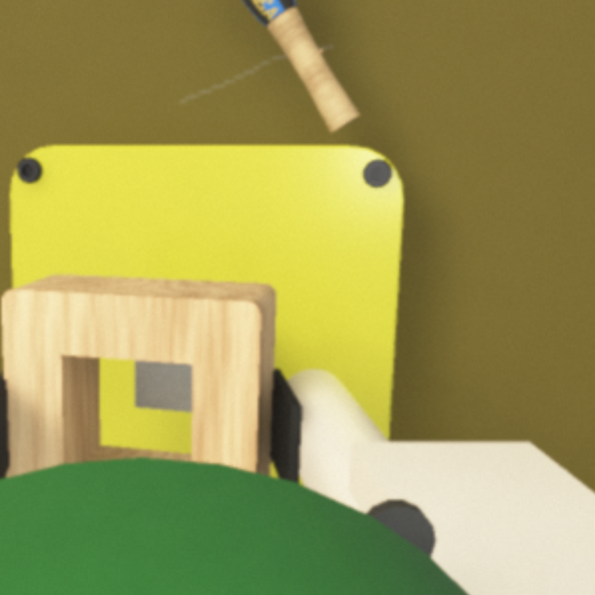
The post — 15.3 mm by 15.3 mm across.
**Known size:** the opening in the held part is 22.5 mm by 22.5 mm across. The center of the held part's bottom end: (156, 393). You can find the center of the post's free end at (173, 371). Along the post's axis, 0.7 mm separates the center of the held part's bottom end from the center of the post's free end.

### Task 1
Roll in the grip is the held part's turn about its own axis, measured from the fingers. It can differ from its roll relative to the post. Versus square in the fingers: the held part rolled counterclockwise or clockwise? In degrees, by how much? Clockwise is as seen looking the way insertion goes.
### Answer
Clockwise, 0.1 degrees
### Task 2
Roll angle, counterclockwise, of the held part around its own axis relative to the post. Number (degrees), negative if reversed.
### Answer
0.0
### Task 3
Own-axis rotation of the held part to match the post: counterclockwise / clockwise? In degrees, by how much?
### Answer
0.0 degrees
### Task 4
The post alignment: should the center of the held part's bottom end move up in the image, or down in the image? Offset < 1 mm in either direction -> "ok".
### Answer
Up
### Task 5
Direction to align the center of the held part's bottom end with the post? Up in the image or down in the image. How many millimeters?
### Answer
Up, 4 mm
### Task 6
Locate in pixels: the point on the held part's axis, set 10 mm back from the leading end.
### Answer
(142, 408)
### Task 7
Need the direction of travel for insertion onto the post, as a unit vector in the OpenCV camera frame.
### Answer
[0.28, -0.19, 0.94]
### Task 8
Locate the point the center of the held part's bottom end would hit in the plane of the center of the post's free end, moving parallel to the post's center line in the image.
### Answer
(157, 392)
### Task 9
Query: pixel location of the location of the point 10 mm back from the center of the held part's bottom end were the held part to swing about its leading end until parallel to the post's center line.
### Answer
(142, 408)
